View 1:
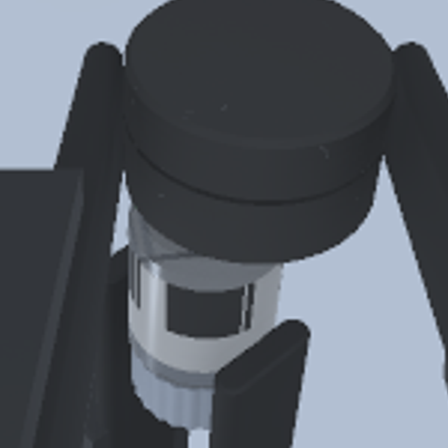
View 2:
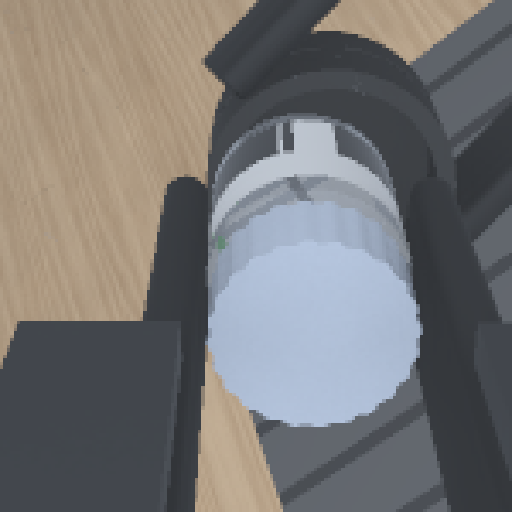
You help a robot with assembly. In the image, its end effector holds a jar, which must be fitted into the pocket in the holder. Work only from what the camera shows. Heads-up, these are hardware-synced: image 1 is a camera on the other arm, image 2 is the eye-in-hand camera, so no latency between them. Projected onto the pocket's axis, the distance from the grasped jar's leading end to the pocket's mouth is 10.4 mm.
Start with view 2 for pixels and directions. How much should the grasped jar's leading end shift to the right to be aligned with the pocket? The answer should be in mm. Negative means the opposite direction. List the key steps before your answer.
Leading end at (301, 194), pocket at (331, 190)
Gap along the axis ≈ 10.4 mm
Pushed straight in, it lands at (299, 169)
Its miss has a component of 28.8 px to the left
Scale that way ≈ 6.09 px/mm
Offset = 28.8 / 6.09 = 4.7 mm
Answer: 4.7
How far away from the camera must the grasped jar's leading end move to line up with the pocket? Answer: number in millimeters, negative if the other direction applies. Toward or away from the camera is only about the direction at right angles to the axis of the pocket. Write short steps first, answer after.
View 2: leading end at (301, 194), pocket at (331, 190)
View 1: leading end at (208, 210), pocket at (250, 171)
Let g be the gap along the axis, d the offset away from view 2's camera, and s the offset to the right in view 2
s ≈ -4.7 mm
In view 2 it looks -0.2 mm out along the axis: 0.39 g + 0.92 d + 0.03 s = -0.2
In view 1 it looks 7.3 mm out along the axis: 0.74 g - 0.45 d + 0.5 s = 7.3
Solving: g = 10.3 mm, d = -4.4 mm
Answer: 4.4
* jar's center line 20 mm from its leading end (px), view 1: (203, 288)
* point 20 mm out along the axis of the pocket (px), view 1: (242, 255)
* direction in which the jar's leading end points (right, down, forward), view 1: [0.05, -0.77, -0.64]
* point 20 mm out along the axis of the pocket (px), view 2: (338, 242)
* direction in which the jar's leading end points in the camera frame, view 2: [0.01, -0.45, 0.89]
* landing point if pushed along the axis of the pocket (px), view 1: (211, 165)
